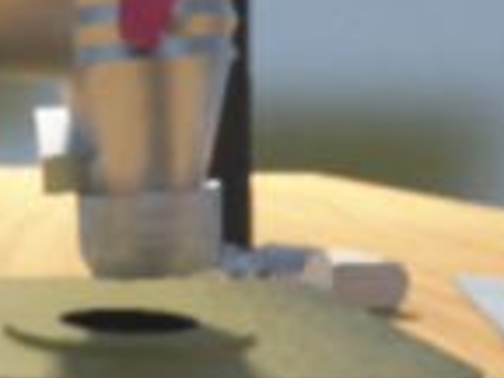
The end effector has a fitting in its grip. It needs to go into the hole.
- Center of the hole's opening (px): [128, 320]
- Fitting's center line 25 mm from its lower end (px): [141, 50]
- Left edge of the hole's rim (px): [58, 317]
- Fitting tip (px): [149, 271]
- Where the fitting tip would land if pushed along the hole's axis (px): [146, 317]
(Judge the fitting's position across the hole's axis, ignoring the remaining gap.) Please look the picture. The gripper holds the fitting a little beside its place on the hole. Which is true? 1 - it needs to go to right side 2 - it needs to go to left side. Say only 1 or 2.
2
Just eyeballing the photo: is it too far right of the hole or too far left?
It's too far right.
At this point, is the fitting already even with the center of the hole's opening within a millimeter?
No
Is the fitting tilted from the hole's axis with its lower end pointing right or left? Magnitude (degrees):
Right, 5°
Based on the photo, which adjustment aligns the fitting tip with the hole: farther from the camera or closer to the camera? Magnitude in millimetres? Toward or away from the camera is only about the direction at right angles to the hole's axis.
Can't tell exactly from this view: somewhere between 7.0 mm closer and 3.0 mm farther. I'd look again from closer, or from another side.
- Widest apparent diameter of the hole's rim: 142 px
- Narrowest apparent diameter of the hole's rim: 26 px
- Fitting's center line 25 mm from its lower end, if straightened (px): [162, 50]
